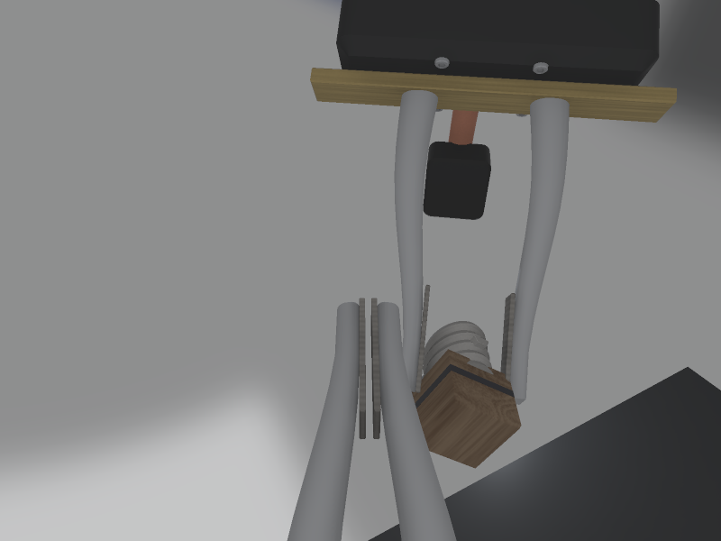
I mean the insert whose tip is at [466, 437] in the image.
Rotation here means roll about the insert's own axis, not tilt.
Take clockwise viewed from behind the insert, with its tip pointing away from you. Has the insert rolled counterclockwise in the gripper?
yes
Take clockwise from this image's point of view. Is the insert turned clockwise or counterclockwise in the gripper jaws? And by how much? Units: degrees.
clockwise, 27 degrees
